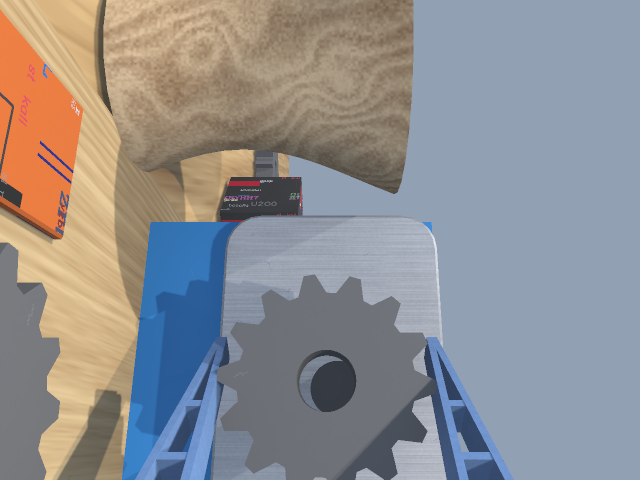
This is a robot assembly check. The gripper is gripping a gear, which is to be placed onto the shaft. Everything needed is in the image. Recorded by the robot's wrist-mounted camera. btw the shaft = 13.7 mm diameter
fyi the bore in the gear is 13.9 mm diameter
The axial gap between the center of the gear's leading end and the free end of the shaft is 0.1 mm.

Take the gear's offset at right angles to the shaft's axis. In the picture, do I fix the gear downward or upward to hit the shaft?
Fix it downward in the picture.
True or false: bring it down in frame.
True
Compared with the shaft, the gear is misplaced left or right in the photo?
Left
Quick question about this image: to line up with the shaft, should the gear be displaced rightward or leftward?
It should be displaced rightward.
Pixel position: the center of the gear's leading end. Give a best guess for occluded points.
(326,383)
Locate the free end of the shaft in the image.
(337,388)
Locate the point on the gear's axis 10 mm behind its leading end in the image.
(326,381)
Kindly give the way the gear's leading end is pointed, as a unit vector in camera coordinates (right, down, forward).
[0.00, 0.31, 0.95]
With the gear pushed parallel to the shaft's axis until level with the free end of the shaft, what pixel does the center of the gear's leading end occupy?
(326,383)
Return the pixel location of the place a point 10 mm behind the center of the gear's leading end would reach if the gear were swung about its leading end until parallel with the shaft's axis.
(326,381)
